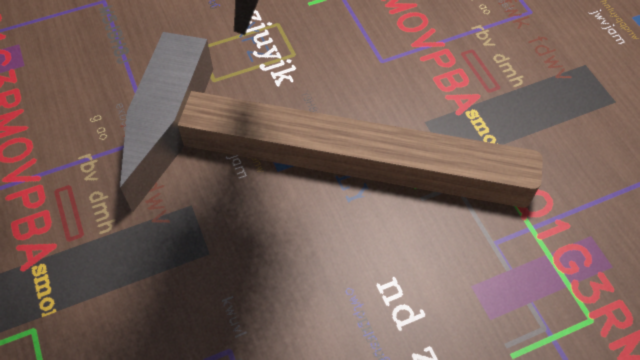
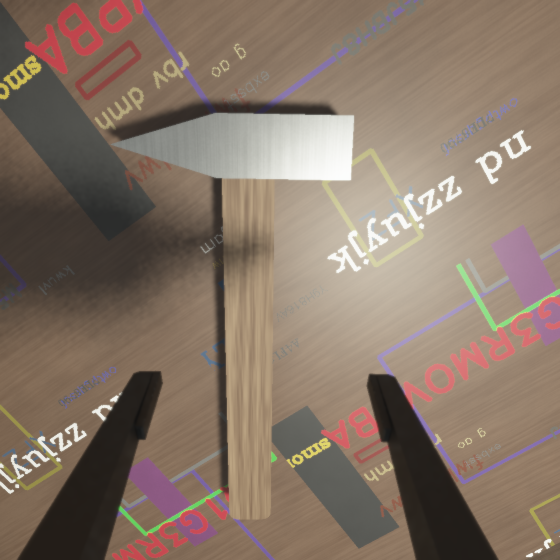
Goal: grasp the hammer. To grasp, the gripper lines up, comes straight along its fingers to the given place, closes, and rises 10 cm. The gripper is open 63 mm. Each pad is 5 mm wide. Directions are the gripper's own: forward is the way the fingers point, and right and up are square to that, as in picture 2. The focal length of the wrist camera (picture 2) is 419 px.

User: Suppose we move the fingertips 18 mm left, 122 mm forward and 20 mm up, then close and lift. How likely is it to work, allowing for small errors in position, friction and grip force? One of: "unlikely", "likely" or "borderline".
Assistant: likely

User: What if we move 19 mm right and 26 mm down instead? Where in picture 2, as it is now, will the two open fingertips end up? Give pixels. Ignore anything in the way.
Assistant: (226, 434) and (410, 436)

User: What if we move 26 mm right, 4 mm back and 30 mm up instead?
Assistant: (245, 303) and (483, 307)

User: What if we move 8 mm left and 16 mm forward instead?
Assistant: (148, 342) and (334, 344)

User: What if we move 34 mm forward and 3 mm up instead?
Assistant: (181, 305) and (351, 308)

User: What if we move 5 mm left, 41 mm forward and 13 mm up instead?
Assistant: (170, 272) and (338, 275)

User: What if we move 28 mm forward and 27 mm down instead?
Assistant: (186, 376) and (344, 378)

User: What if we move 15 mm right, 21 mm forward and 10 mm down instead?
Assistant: (220, 355) and (393, 358)
